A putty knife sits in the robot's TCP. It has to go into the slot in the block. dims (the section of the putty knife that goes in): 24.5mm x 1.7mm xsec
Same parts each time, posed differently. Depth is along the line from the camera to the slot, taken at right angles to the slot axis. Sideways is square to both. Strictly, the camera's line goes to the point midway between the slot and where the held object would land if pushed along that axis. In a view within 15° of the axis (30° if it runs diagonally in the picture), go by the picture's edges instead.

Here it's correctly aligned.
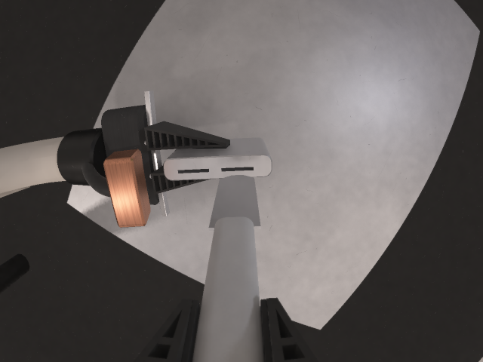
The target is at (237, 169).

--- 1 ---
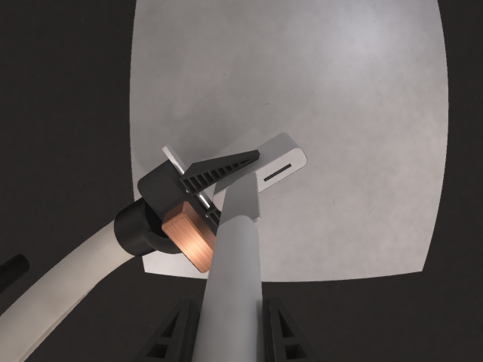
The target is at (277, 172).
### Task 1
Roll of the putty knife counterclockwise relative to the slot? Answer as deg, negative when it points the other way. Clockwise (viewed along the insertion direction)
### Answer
0
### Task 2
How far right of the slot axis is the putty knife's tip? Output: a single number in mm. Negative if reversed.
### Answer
-28.1
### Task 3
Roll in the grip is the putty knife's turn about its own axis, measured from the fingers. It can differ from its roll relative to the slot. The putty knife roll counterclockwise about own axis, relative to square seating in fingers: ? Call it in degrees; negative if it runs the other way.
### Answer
30
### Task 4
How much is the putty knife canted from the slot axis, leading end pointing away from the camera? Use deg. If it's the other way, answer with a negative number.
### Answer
1
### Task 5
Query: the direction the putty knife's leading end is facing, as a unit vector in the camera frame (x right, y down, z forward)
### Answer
[0.02, -0.35, 0.94]

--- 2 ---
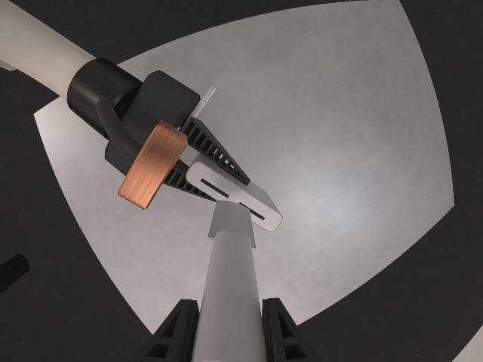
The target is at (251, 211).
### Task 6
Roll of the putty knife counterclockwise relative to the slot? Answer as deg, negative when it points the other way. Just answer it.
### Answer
19
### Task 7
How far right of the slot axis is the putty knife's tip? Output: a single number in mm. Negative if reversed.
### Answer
-11.9
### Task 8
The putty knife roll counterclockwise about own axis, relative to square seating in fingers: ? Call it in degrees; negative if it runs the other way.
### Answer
-19
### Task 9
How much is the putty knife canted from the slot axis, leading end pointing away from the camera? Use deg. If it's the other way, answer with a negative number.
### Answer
4
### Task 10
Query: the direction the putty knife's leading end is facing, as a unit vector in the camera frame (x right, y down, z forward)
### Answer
[-0.02, -0.20, 0.98]

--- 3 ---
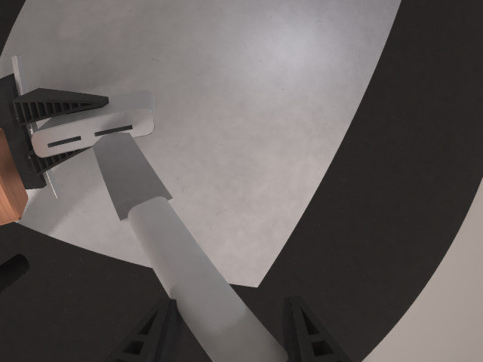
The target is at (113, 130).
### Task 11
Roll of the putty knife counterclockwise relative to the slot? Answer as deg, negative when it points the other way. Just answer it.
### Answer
0
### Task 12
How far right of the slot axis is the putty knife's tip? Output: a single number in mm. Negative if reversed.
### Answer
-1.7
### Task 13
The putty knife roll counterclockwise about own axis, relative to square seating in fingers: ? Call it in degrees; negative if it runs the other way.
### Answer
-8
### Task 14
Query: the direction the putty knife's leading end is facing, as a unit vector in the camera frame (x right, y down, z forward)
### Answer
[-0.60, -0.57, 0.56]

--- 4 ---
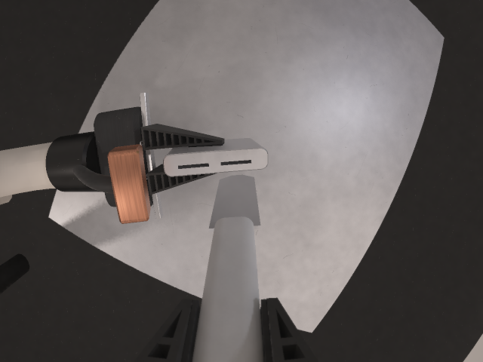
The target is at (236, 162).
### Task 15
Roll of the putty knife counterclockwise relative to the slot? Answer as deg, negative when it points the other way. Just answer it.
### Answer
2
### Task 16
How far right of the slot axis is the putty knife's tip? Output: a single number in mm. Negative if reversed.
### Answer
-2.0
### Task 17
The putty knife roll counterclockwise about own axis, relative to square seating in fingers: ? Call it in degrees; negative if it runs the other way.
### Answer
2
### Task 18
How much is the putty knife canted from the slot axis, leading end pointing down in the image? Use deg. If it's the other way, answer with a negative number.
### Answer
-4
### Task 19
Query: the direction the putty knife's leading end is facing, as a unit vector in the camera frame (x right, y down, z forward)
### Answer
[0.00, -0.36, 0.93]

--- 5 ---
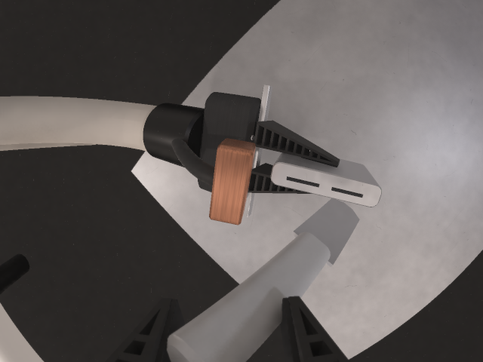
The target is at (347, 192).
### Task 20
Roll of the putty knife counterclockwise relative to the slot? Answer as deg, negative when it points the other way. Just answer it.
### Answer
-19
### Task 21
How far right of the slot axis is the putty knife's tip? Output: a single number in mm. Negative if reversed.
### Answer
-2.7
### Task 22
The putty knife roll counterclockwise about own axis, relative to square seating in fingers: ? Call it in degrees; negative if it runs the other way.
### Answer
-32
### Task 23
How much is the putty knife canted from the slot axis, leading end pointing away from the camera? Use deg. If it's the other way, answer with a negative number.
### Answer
12
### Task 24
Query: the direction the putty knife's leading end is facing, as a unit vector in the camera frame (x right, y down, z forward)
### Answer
[0.59, -0.18, 0.79]

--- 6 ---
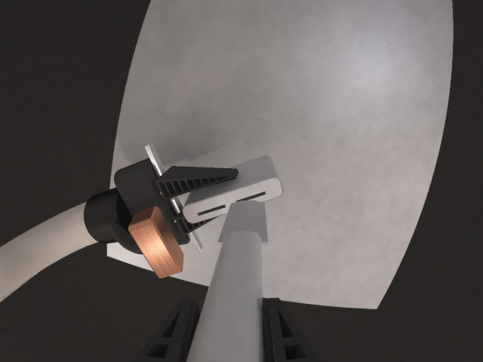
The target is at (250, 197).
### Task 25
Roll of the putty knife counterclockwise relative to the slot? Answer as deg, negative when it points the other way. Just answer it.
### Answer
-17
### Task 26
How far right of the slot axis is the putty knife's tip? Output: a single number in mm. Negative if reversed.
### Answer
-2.1
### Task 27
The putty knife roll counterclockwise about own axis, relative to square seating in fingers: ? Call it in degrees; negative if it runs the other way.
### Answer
0
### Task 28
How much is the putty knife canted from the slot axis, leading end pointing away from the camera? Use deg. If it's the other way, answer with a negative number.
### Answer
9
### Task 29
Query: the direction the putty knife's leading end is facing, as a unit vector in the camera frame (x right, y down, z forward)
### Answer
[0.06, -0.21, 0.98]

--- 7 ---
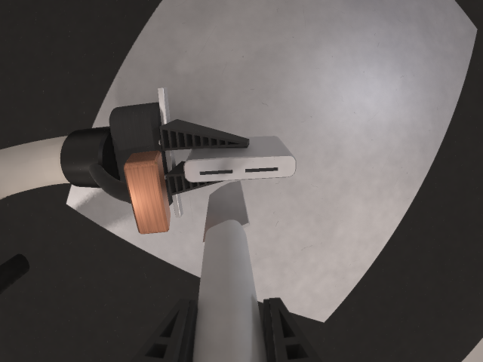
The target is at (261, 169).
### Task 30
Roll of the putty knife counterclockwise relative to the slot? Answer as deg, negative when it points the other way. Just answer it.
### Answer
22
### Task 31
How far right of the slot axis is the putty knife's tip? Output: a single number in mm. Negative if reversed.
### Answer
-29.2
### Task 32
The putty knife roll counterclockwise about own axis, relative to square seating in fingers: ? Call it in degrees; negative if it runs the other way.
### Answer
23
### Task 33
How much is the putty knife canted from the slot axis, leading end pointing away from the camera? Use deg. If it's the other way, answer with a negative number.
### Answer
5
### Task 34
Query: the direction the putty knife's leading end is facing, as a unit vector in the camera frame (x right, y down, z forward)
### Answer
[-0.07, -0.31, 0.95]
